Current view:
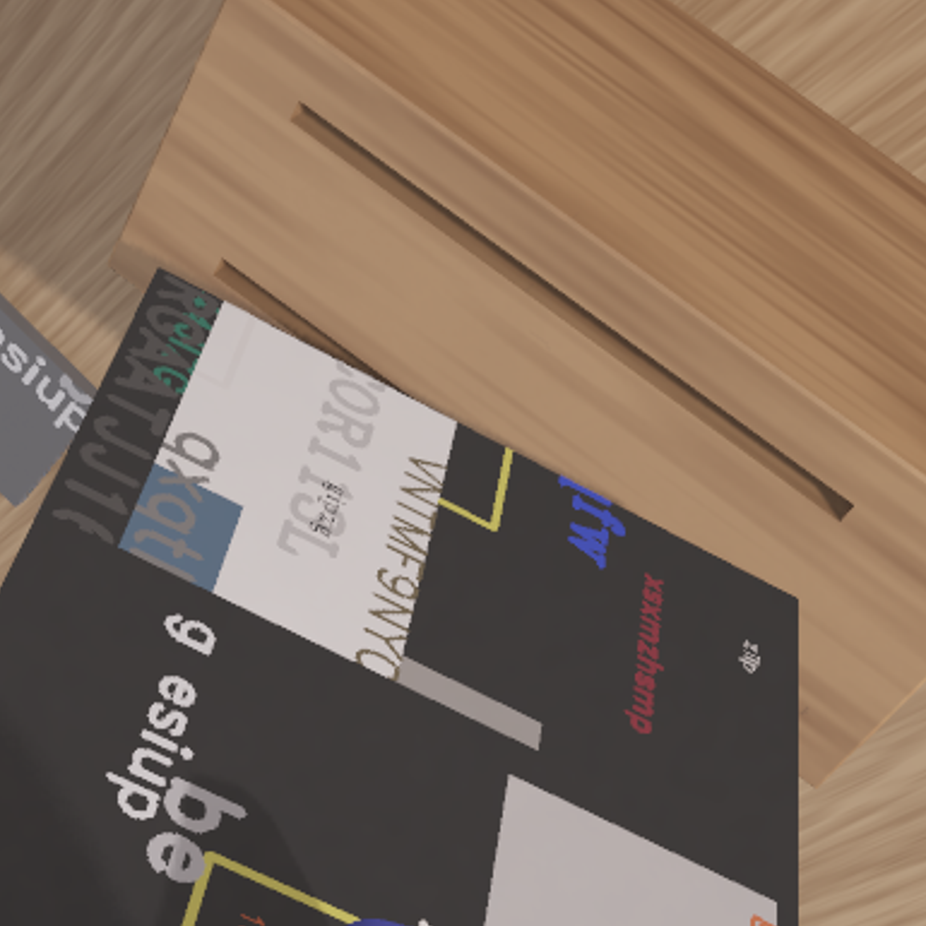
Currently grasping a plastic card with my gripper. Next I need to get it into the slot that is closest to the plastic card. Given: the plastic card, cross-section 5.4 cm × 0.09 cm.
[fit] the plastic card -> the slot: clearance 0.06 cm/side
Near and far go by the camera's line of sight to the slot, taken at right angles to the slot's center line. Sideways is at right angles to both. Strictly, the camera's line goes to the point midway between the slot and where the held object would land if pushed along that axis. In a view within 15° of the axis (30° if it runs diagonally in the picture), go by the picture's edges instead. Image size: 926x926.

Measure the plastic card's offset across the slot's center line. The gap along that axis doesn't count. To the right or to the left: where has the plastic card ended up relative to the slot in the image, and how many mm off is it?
To the right, 2.1 mm
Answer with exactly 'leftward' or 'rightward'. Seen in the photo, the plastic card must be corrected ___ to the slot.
leftward
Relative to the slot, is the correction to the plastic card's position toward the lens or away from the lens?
Toward the lens
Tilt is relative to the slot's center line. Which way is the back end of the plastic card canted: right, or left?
It's canted right.
